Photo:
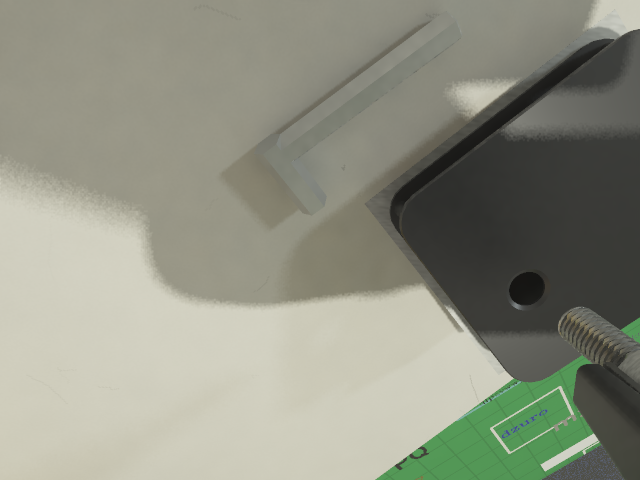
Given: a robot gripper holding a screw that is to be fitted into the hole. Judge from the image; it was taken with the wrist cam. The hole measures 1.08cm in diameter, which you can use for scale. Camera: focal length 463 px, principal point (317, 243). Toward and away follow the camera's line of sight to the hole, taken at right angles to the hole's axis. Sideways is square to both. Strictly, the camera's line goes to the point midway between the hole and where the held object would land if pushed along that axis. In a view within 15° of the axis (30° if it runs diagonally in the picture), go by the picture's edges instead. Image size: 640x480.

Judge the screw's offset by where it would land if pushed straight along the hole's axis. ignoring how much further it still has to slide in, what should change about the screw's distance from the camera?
make it closer
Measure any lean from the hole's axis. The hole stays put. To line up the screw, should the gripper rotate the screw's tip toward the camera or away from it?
Rotate the tip 5° away from the camera.
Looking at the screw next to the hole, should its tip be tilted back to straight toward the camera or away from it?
Its tip should be tilted back away from the camera.
